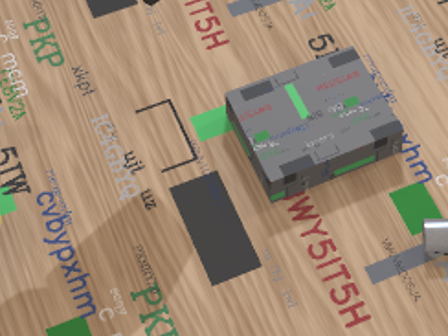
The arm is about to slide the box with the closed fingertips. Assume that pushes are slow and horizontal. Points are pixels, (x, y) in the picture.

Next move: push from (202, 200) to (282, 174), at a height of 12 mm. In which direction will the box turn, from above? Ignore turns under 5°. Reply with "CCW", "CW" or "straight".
CCW
